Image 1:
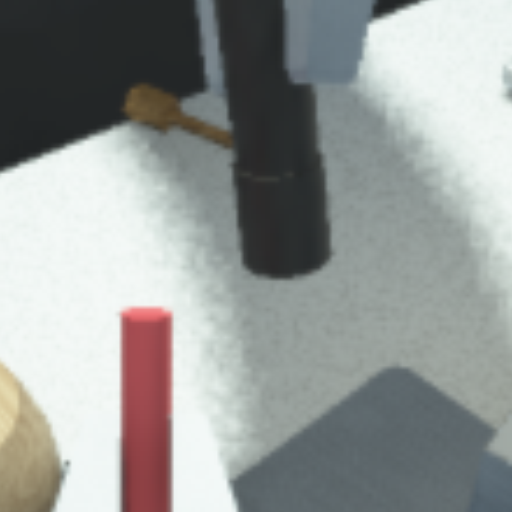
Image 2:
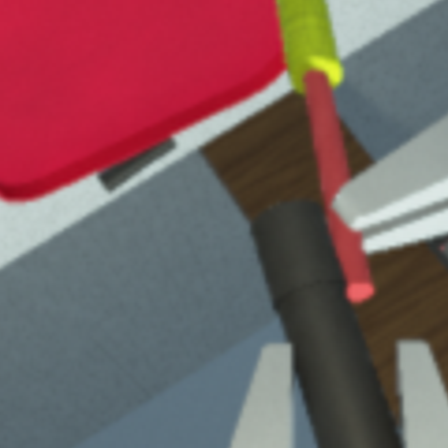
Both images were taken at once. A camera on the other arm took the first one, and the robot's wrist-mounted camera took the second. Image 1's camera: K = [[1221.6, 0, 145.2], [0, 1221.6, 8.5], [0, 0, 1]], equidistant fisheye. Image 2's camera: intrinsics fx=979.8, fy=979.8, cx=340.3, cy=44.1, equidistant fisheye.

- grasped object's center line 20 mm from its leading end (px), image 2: (322, 332)
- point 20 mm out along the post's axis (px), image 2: (375, 387)
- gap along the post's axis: 1.7 mm
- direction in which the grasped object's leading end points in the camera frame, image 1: [0.13, 0.97, 0.23]
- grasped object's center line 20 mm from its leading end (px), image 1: (273, 118)
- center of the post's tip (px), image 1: (145, 312)
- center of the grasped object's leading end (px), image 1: (287, 259)
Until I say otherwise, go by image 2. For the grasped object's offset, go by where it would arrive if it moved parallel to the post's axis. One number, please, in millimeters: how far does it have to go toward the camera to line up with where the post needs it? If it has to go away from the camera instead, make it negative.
-27.4 mm
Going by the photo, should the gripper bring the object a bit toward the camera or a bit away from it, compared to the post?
A bit away from the camera, 27.4 mm.
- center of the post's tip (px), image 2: (356, 292)
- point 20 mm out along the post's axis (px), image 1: (145, 140)
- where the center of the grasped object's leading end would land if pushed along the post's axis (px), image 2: (284, 209)
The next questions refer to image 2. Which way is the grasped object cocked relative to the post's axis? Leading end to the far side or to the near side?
near side
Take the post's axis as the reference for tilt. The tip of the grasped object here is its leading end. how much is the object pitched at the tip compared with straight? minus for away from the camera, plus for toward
+13.4°
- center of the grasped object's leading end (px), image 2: (285, 217)
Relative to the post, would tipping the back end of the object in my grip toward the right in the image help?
No
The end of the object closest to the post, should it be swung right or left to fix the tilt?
It should be swung right.
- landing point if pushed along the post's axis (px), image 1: (287, 271)
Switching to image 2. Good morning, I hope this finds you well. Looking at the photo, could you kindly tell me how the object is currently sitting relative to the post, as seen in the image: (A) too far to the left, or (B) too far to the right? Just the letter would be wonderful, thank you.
A
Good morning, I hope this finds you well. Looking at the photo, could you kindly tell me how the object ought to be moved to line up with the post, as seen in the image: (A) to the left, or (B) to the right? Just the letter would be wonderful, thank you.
B
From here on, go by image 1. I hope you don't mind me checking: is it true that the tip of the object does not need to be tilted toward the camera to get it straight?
No
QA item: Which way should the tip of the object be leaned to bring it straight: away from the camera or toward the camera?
The tip should be leaned 14.2° toward the camera.
